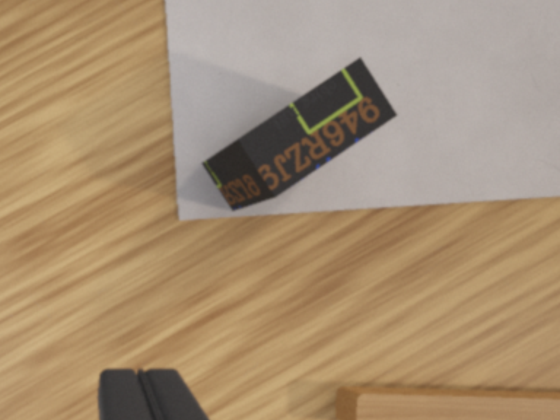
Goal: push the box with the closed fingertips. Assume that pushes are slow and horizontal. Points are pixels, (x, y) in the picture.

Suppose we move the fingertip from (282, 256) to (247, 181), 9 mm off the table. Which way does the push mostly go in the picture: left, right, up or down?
up

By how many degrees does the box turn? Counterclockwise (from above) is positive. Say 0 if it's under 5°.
-20
